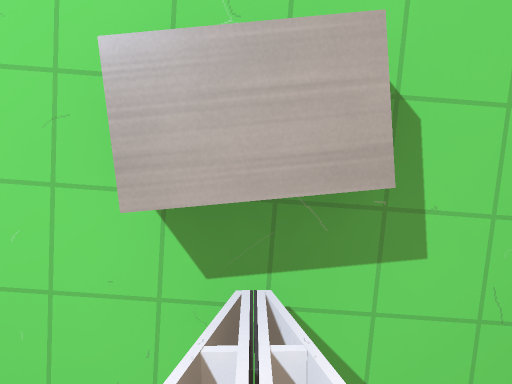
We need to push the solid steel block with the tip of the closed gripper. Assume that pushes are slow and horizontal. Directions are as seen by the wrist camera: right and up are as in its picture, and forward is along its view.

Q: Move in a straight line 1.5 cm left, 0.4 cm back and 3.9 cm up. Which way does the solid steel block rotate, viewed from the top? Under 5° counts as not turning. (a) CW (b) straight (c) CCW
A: a

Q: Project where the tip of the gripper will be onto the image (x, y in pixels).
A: [192, 163]

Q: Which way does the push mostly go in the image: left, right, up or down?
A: up

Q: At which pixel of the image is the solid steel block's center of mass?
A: [250, 118]

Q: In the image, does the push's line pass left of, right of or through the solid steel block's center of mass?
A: Left of it
